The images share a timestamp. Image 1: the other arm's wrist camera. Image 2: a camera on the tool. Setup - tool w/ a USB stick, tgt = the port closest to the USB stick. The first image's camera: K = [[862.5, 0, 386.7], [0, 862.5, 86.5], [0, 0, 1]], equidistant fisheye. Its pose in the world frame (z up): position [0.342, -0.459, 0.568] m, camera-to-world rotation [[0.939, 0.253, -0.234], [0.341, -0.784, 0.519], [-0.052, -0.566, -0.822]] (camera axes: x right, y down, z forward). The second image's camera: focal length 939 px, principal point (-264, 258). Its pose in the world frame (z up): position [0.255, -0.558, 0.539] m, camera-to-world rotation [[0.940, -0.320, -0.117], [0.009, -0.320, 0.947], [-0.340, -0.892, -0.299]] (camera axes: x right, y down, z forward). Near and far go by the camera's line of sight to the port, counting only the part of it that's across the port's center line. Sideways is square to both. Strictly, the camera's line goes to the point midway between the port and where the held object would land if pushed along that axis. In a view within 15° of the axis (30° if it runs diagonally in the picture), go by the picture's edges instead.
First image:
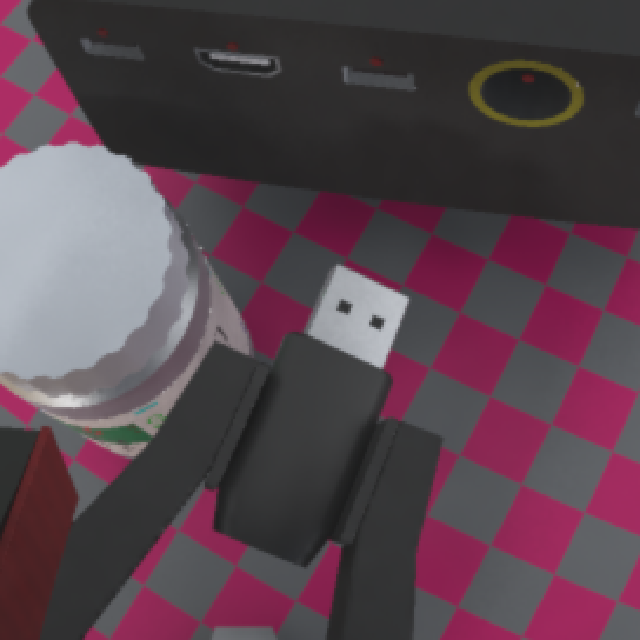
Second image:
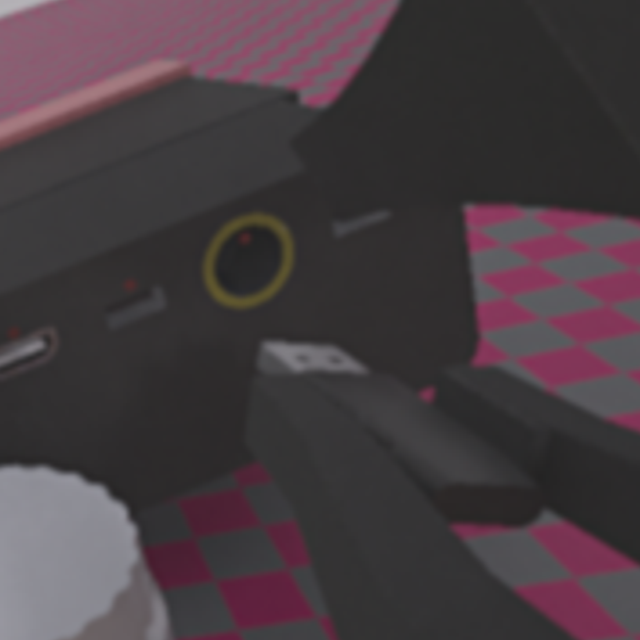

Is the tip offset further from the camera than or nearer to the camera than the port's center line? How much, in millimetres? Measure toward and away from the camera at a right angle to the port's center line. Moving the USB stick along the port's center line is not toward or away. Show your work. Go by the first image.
The first image: tip at (370, 283), port at (378, 78)
The second image: tip at (295, 357), port at (135, 307)
Let g be the gap along the axis, d the offset away from the first image's camera, and s the offset to the right in the first image
s ≈ 5.2 mm
In the first image it looks 29.9 mm out along the axis: 0.83 g + 0.56 d - 0.01 s = 29.9
In the second image it looks -5.4 mm across the axis (down is positive): 0.77 d - 0.64 s = -5.4
Solving: g = 37.9 mm, d = -2.7 mm
Final answer: 2.7 mm nearer
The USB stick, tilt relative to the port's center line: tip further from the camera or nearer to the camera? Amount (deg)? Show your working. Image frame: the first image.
If it were straight, the USB stick would be seen about 70° from end-on
It's seen about 71° from end-on
Its rear end leans 71 - 70 = 1° further from the camera, so its tip points nearer to the camera
Final answer: 1° nearer
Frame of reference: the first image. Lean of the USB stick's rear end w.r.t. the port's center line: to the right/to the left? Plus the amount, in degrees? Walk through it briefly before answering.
Tip at (370, 283)
30 mm back along its center line: (292, 469)
If it were straight, that would be at (331, 480)
The difference has a component of 39.9 px to the left
At about 7.31 px/mm, that's 39.9 / 7.31 = 5.5 mm
Its rear end leans asin(5.5 / 30) = 11° that way, so its tip points to the right
Final answer: 11° left
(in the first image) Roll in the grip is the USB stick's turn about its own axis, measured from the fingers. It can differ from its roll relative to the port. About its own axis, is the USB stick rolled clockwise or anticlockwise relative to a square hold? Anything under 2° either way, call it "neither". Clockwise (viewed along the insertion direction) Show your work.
Across its tip, its midline runs from (334, 266) to (405, 300)
Square in the fingers, that would run from (333, 267) to (407, 299)
So it's rolled about 7° clockwise
Final answer: Clockwise
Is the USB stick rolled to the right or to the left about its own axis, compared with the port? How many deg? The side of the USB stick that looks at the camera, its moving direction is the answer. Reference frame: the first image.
24° right
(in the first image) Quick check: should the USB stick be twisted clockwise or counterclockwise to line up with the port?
counterclockwise
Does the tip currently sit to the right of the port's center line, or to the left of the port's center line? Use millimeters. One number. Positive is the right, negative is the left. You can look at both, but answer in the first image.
5.2
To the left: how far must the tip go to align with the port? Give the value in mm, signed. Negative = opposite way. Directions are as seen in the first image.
5.2
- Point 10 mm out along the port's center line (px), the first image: (368, 127)
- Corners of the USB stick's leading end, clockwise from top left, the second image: (261, 342), (335, 347), (328, 372), (255, 367)
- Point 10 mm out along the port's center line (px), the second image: (164, 324)
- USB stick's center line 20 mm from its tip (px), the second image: (372, 416)
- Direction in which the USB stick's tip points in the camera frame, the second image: [0.02, -0.32, 0.95]
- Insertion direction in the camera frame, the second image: [-0.16, -0.26, 0.95]
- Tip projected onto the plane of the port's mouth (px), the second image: (158, 289)
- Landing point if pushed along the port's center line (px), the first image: (410, 76)
